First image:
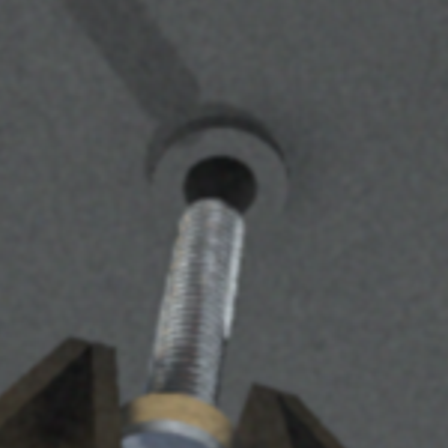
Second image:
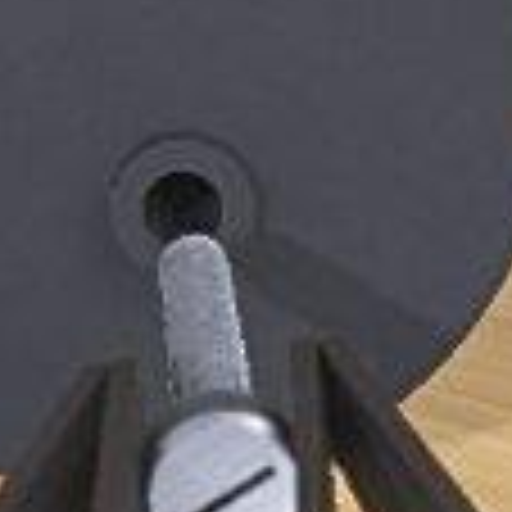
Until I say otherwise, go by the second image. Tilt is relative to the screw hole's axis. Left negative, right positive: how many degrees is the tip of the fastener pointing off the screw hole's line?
-5°
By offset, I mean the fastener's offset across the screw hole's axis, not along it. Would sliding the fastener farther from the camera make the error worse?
Yes
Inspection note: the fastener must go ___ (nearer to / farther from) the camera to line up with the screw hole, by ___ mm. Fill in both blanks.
Nearer to, 0.8 mm
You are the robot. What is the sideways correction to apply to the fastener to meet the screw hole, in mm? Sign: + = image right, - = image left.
-1.2 mm
